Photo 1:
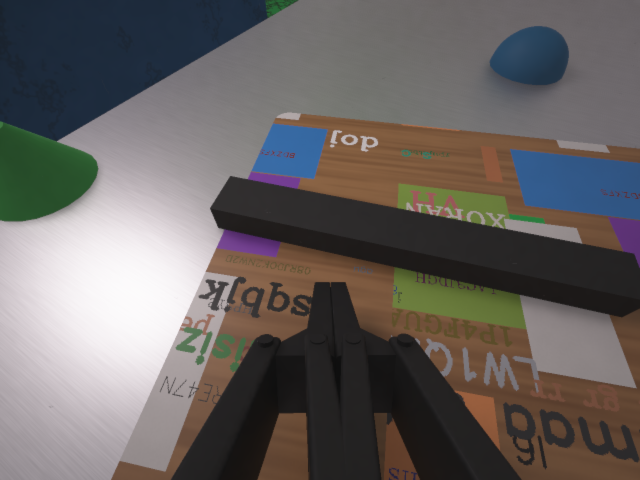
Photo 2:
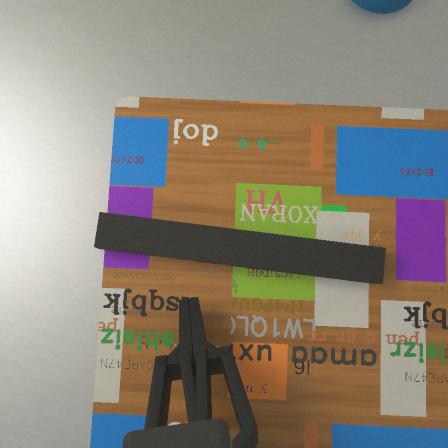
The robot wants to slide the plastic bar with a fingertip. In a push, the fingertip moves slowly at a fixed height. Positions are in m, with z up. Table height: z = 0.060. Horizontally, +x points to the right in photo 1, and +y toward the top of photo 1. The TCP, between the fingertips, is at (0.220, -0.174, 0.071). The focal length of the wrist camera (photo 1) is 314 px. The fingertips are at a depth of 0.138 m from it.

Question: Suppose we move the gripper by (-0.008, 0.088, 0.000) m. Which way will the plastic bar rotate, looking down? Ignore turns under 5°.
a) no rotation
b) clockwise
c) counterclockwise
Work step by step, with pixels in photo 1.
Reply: The push goes from (330, 303) to (314, 168).
In photo 1, it goes mostly up.
The center of mass is at (406, 239).
The push's line passes left of the center of mass.
Pushing up, left of the center of mass, turns it clockwise.
Answer: b

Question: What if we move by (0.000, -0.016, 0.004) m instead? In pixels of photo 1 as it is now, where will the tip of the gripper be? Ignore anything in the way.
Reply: (331, 337)

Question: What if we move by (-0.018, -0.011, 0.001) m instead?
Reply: (286, 327)
